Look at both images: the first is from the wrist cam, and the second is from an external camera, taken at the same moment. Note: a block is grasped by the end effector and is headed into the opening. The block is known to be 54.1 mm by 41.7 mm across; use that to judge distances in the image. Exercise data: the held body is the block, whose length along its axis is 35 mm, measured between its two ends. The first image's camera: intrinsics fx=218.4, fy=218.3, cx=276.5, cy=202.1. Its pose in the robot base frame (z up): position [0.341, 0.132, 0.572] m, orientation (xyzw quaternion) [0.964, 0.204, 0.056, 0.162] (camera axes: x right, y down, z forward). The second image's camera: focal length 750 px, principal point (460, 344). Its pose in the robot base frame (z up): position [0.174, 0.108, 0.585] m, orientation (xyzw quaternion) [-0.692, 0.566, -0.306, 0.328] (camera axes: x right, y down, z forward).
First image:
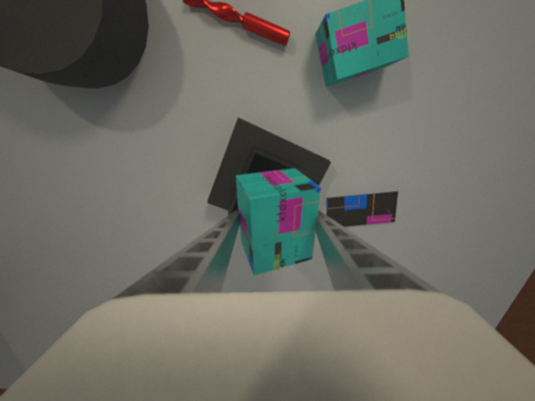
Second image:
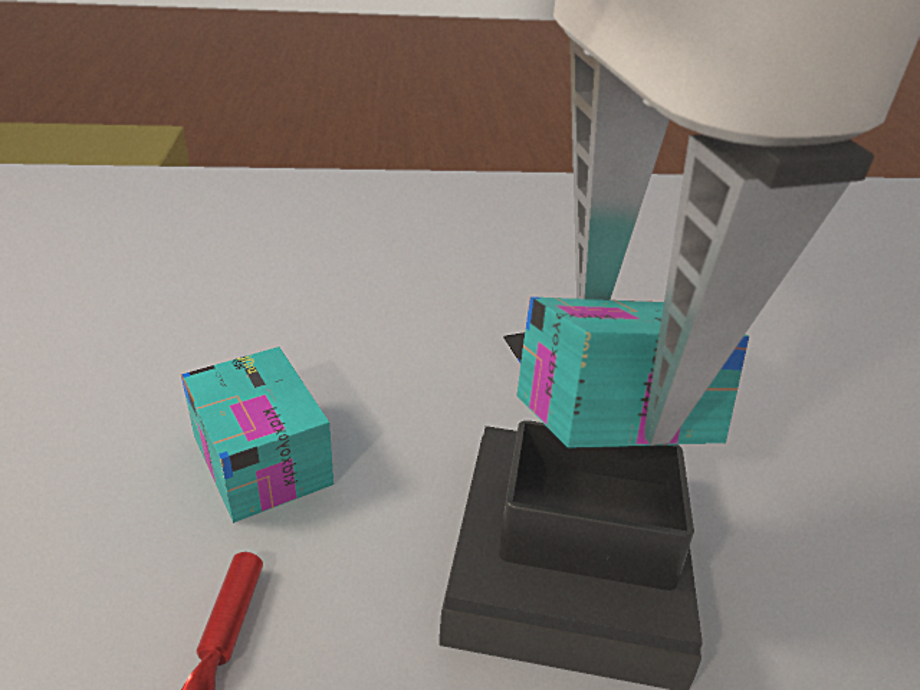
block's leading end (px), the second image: (616, 419)
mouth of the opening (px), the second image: (599, 472)
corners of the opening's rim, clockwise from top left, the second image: (524, 422), (676, 446), (687, 531), (512, 501)

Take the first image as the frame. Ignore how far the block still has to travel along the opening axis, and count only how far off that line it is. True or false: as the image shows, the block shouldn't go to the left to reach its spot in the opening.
True

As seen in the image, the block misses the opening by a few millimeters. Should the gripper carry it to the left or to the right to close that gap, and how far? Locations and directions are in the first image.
To the right, 2.3 mm
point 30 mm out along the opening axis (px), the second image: (614, 401)

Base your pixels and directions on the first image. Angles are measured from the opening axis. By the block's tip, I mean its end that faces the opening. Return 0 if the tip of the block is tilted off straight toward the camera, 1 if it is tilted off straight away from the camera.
0

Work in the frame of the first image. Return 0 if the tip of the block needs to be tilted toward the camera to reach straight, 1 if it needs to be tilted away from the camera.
1
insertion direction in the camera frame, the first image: [-0.13, -0.37, 0.92]
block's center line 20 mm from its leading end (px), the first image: (276, 220)
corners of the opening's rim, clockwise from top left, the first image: (255, 152), (304, 174), (276, 230), (230, 214)
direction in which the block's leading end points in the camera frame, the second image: [-0.10, 0.96, 0.27]
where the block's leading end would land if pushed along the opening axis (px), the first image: (264, 195)

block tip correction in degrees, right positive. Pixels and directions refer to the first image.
12.5

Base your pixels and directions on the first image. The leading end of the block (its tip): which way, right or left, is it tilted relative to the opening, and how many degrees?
Left, 12.5°
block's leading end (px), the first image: (266, 206)
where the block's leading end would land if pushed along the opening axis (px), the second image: (603, 476)
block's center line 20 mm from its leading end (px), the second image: (626, 360)
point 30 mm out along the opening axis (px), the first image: (270, 208)

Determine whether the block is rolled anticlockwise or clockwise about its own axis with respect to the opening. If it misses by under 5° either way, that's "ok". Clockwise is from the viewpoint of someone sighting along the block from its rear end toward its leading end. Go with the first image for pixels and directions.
anticlockwise
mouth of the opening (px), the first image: (266, 194)

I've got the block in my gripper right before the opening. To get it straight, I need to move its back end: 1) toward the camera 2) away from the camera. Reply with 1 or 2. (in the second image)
1

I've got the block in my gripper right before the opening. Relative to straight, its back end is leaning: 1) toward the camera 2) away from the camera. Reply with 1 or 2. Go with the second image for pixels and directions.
2
